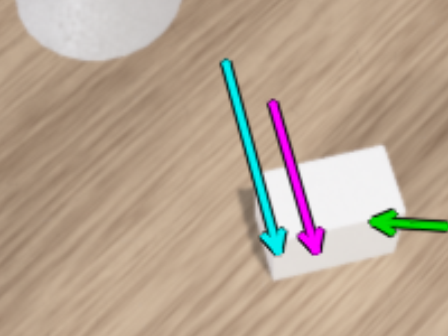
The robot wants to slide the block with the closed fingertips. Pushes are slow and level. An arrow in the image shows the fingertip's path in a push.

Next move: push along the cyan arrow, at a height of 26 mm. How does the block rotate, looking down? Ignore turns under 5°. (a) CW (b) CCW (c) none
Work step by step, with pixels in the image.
The push goes from (225, 62) to (277, 251).
In the image, it goes mostly down.
The center of mass is at (326, 214). Projected to the push's height, it's at (328, 202).
The push's line passes left of the center of mass.
Pushing down, left of the center of mass, turns it counterclockwise.
Answer: b
